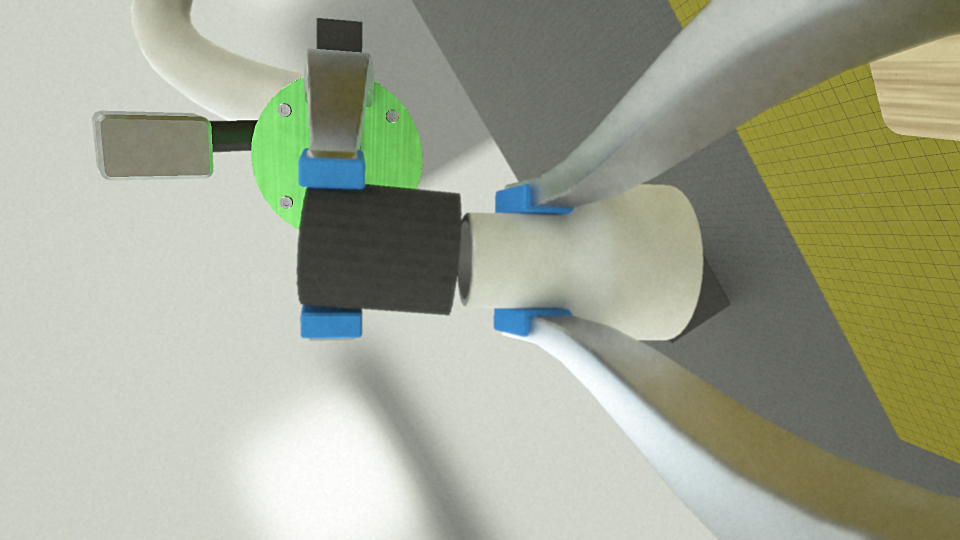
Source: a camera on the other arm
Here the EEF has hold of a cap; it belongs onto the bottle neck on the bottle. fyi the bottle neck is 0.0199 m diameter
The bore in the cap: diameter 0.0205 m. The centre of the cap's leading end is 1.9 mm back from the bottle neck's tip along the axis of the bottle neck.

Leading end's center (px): (453, 254)
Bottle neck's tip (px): (464, 260)
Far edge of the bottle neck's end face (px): (456, 259)
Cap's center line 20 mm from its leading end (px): (357, 246)
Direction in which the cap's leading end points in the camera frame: [0.99, 0.08, 0.13]
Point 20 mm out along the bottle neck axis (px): (366, 259)
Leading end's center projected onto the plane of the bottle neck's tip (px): (462, 254)
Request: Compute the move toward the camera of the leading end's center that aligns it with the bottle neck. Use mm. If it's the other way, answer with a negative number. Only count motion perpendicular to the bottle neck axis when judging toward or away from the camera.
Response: 2.2
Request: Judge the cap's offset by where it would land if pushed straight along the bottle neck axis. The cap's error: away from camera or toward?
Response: Away from the camera.
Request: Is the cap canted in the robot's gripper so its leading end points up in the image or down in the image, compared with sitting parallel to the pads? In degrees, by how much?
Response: 3° down
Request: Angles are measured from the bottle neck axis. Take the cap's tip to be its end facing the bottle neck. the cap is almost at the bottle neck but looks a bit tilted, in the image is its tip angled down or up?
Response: its tip is angled down.
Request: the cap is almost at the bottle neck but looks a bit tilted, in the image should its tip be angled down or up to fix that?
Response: its tip should be angled up.
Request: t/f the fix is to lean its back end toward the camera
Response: true
